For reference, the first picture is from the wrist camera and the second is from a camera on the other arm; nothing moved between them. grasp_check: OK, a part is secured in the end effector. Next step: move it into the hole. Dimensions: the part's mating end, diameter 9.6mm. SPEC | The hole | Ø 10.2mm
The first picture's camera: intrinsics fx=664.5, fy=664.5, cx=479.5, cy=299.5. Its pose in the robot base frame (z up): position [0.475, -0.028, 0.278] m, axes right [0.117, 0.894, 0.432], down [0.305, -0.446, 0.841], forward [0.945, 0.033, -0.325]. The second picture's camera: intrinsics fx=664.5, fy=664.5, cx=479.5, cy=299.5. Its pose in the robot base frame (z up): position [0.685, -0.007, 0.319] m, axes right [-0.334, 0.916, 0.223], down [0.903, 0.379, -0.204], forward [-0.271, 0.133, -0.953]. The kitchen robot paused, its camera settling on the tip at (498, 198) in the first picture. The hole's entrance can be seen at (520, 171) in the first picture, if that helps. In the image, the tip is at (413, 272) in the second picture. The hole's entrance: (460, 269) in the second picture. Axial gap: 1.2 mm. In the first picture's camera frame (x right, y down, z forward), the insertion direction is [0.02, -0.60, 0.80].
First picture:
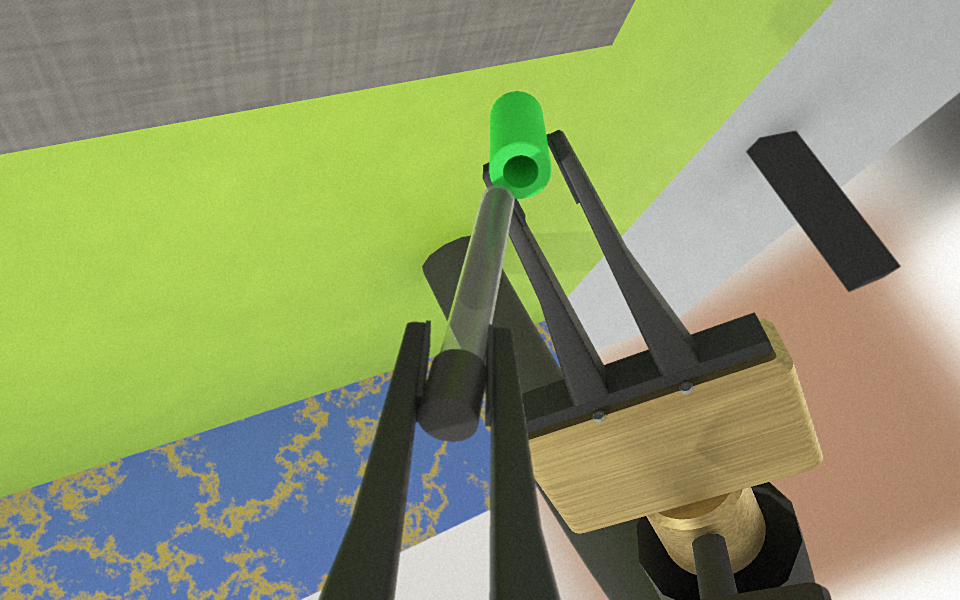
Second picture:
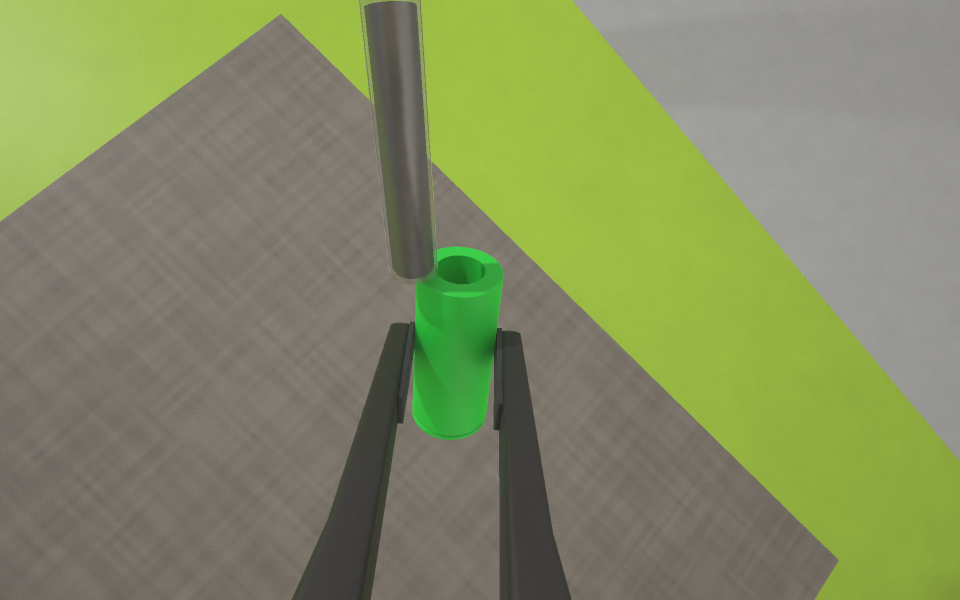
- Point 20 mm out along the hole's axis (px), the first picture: (523, 205)
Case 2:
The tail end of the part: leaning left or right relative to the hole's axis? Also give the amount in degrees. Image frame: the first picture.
7° left
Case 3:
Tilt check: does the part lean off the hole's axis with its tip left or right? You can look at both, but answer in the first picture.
Right
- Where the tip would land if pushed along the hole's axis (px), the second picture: (413, 277)
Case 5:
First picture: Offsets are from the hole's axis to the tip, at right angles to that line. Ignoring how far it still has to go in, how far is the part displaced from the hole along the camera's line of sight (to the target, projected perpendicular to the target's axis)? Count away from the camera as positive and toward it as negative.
+7.3 mm
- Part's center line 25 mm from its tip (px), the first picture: (488, 243)
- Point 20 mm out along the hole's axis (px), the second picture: (467, 180)
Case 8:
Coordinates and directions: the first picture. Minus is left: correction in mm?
6.7 mm
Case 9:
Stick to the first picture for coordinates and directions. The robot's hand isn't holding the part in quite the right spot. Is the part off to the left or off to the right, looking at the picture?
It's off to the left.
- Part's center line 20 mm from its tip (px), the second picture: (405, 177)
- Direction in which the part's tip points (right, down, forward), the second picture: [0.02, 0.83, 0.56]
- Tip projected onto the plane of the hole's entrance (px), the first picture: (498, 196)
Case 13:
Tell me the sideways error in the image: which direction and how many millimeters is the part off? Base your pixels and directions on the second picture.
Left, 9.2 mm
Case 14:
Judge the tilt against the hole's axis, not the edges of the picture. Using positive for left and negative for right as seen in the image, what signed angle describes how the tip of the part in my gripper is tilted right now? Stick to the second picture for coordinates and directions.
-6°
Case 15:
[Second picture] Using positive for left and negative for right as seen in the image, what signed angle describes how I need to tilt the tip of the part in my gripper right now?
6°
